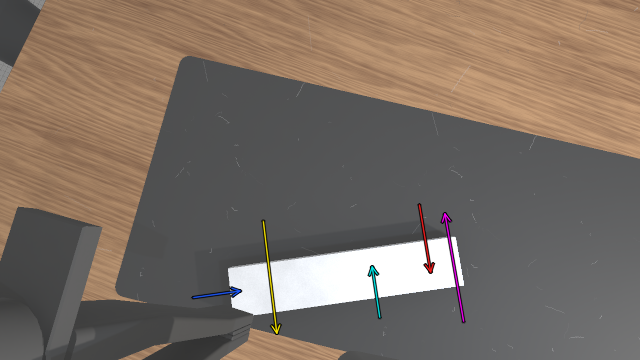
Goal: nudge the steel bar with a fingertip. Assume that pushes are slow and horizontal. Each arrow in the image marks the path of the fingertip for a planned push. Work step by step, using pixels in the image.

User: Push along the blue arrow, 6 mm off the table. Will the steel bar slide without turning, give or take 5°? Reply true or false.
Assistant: Center of mass: (345, 275)
Path: (193, 297) to (239, 290)
The line of the push goes through the center of mass.
That leaves almost no lever to turn it.
Answer: true
